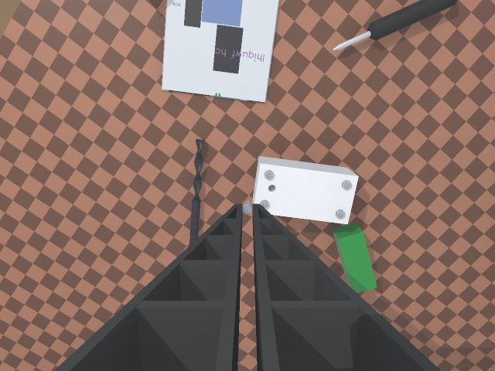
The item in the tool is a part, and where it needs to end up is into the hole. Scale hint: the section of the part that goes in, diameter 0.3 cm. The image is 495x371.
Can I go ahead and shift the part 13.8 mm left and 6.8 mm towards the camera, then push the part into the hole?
Not yet. That move goes the wrong way. Tilt the part's back end 10° away from the camera, pivoting on its tip. Shift the part 13.8 mm right and 6.8 mm towards the camera. Then slide it straight in.
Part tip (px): (247, 203)
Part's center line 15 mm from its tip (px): (247, 207)
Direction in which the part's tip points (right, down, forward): [0.01, -0.09, 1.00]
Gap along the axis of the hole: 0.4 mm
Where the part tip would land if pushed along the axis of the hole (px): (247, 203)
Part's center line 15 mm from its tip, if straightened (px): (248, 212)
